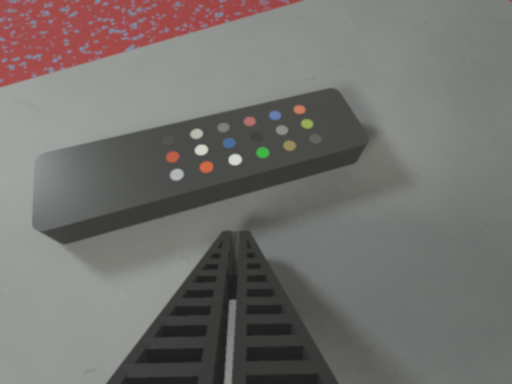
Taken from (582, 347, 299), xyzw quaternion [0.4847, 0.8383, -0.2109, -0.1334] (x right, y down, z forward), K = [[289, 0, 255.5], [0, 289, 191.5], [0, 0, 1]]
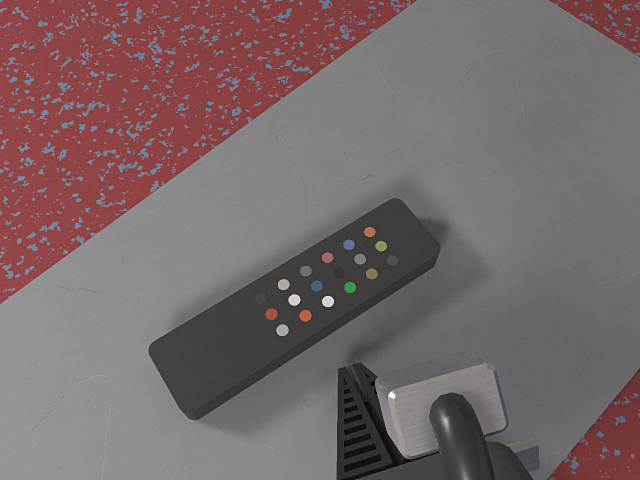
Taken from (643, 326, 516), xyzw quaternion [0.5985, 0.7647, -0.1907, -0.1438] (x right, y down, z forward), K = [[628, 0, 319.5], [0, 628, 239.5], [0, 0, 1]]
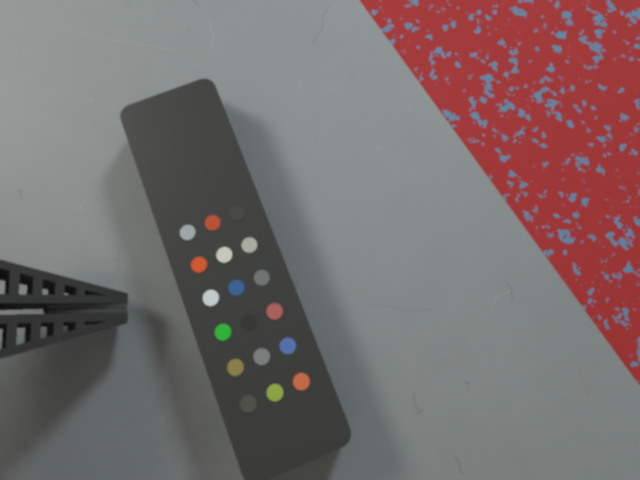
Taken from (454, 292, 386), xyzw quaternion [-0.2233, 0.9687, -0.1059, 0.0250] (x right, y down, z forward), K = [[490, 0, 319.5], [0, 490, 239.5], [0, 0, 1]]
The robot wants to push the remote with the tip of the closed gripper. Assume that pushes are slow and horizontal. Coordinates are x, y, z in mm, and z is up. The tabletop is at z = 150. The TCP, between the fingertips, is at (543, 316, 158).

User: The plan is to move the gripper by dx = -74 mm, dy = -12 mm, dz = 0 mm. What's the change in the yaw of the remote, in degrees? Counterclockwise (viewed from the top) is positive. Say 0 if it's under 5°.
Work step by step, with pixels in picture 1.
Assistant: The push goes from (236, 242) to (282, 135).
In picture 1, it goes mostly up.
The center of mass is at (210, 158).
The push's line passes right of the center of mass.
Pushing up, right of the center of mass, turns it counterclockwise.
Answer: 20
